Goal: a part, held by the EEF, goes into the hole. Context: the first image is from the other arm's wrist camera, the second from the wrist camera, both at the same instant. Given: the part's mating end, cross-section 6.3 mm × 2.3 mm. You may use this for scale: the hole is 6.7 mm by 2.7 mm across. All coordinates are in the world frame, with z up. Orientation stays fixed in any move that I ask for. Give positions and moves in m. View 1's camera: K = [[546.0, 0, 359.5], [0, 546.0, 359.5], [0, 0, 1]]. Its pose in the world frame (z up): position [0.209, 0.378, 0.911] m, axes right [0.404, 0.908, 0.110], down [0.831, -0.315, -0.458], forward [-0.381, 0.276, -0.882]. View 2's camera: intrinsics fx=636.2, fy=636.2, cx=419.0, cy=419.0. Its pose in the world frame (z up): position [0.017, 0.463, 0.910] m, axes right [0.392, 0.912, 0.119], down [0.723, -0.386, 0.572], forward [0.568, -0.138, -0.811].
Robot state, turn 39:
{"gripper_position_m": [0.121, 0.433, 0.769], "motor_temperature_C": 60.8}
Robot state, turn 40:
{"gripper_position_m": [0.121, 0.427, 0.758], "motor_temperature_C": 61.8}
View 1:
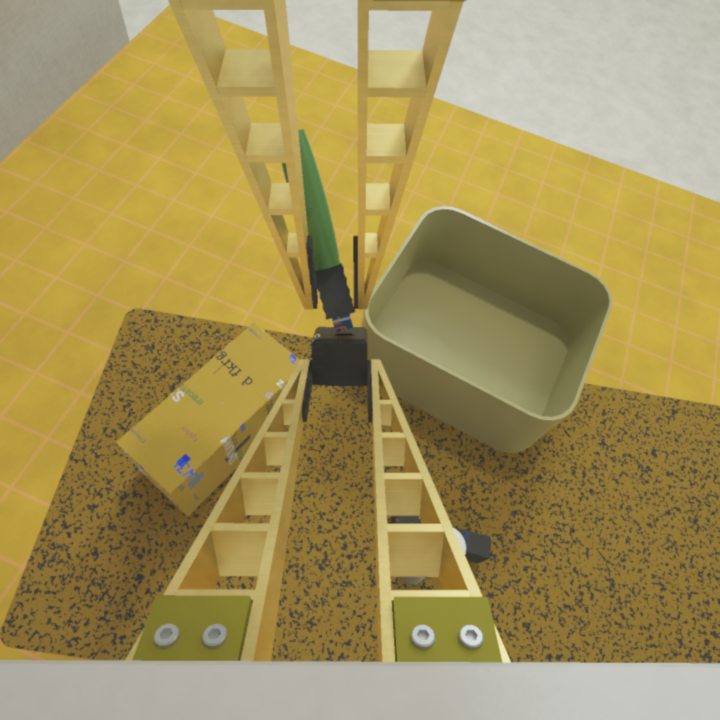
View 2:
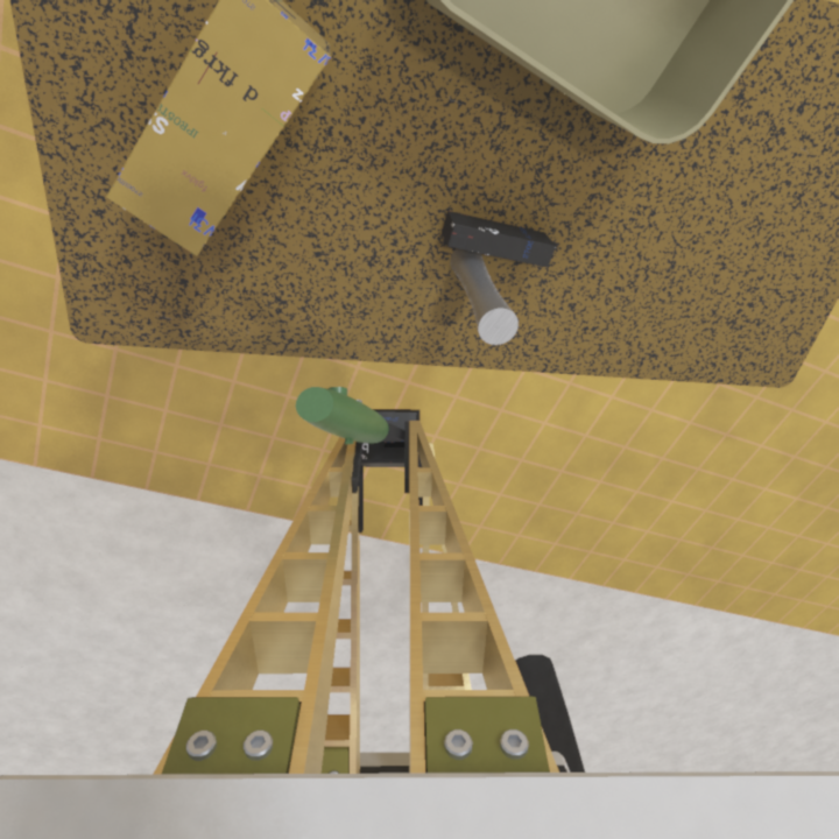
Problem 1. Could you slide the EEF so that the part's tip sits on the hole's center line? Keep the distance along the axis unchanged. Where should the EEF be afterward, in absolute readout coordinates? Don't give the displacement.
[0.122, 0.427, 0.759]

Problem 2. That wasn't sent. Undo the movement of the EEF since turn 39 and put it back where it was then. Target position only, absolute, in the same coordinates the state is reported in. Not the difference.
[0.121, 0.433, 0.769]
